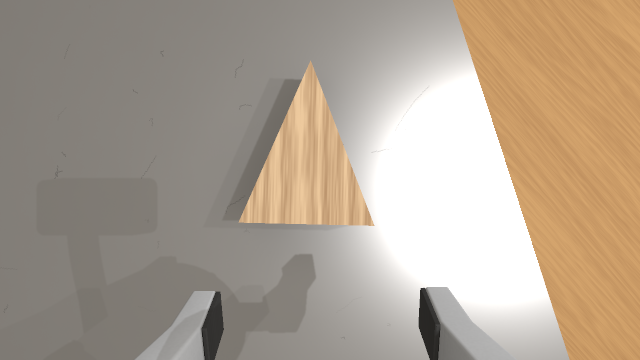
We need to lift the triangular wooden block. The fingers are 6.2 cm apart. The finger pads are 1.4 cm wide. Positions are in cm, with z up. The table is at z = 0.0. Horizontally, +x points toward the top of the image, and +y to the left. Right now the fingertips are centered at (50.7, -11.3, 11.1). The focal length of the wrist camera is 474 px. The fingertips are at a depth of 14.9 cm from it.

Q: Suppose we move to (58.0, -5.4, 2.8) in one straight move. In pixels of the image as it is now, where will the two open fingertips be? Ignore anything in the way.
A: (139, 123) and (264, 121)

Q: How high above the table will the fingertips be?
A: 2.8 cm

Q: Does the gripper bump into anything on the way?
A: Yes.
